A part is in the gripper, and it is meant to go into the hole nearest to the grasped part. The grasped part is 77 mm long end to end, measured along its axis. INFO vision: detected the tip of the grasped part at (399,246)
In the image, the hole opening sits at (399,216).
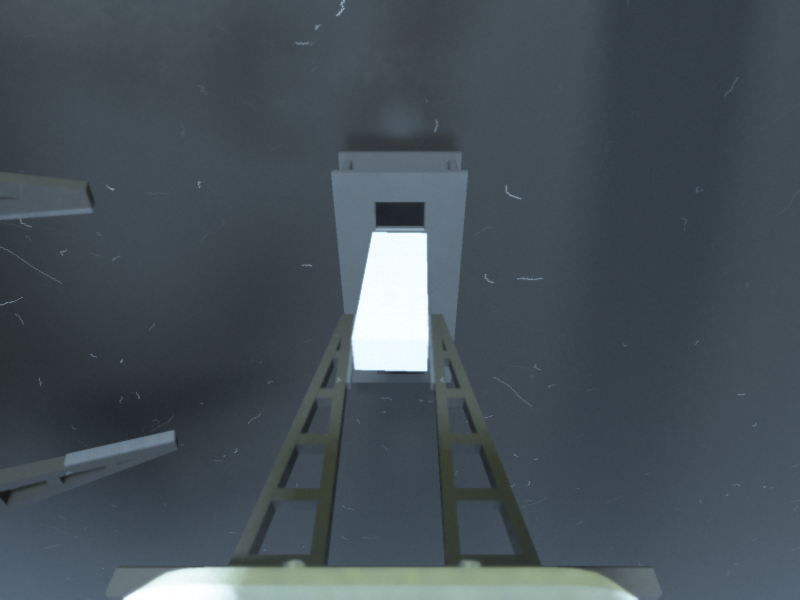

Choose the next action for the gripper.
Shift the part 4.1 mm further from the camera. Then slide it straight in.
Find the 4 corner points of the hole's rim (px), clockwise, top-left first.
(375,203), (424,203), (423,229), (376,229)
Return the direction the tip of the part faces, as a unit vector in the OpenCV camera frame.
[0.03, -0.58, 0.81]
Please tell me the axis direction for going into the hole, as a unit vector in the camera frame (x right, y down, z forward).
[0.00, -0.58, 0.81]
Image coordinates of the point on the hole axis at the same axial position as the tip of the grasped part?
(399,253)
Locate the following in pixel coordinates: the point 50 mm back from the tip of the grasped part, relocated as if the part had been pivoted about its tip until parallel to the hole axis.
(398,307)
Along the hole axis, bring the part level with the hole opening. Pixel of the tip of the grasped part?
(400,209)
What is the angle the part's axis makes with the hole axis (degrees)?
1.8 deg
